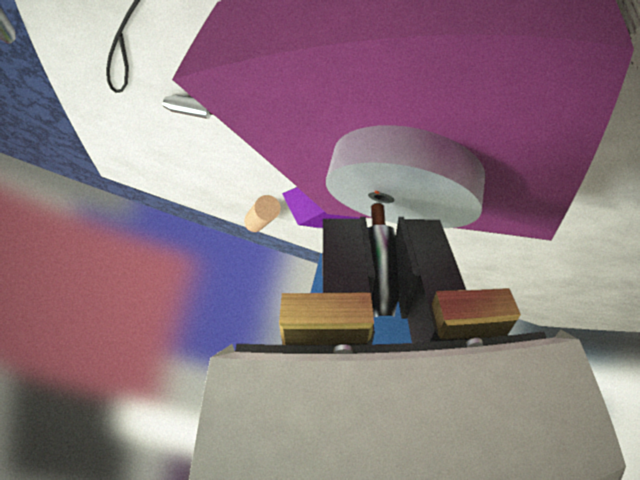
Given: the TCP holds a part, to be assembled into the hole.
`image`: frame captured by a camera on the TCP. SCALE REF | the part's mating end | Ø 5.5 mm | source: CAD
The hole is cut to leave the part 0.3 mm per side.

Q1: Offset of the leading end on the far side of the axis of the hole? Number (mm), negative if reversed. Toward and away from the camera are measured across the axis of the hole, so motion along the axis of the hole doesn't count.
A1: -0.1
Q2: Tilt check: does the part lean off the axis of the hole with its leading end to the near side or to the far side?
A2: far side
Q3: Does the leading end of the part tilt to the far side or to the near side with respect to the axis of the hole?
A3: far side
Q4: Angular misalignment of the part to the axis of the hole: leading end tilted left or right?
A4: left
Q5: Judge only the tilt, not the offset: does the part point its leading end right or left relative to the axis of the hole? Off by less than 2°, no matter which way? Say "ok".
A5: left
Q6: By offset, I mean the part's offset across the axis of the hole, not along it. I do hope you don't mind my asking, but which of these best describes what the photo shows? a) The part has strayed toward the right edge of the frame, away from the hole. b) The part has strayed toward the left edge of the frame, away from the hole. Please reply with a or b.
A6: b
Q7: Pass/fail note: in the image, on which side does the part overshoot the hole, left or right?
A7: Left
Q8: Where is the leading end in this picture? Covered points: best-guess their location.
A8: (377, 204)
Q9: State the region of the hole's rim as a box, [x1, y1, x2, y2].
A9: [373, 194, 388, 200]
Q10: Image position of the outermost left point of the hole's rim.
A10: (373, 196)
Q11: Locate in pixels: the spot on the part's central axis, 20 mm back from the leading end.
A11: (380, 253)
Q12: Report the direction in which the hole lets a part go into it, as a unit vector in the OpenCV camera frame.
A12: [0.25, -0.95, 0.21]
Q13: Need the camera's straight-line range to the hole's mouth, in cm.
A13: 14.2 cm
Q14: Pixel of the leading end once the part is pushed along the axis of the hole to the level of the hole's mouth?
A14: (379, 197)
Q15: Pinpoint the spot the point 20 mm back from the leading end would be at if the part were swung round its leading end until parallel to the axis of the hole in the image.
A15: (366, 253)
